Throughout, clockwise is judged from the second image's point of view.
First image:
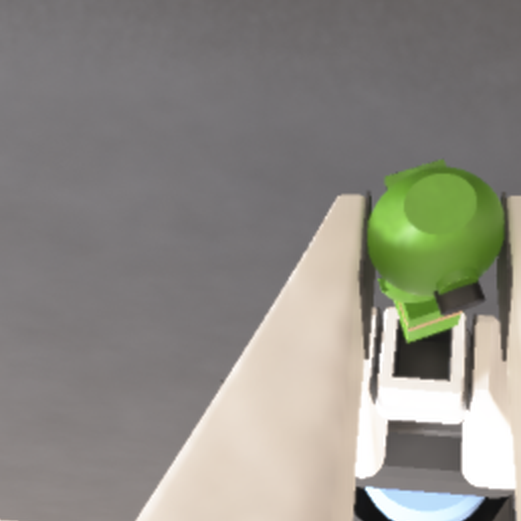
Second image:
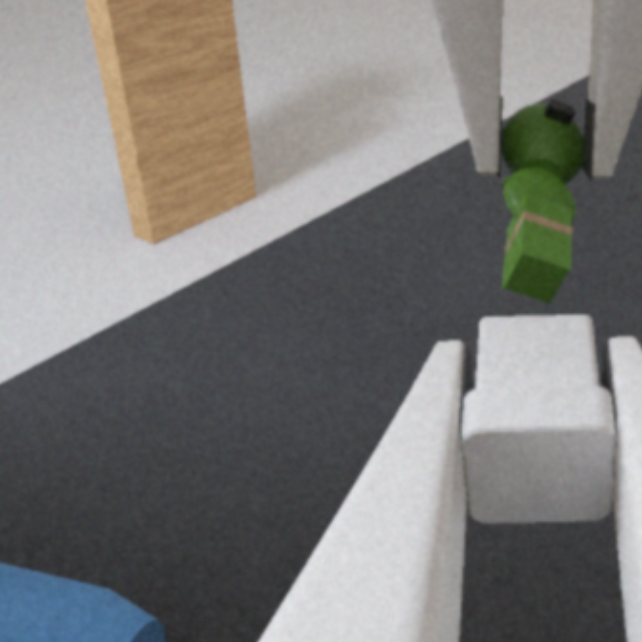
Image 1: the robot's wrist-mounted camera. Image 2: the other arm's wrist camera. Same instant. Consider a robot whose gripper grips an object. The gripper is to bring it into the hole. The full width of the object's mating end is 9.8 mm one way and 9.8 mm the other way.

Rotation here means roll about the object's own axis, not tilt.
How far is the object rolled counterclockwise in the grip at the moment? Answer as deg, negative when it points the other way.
-20
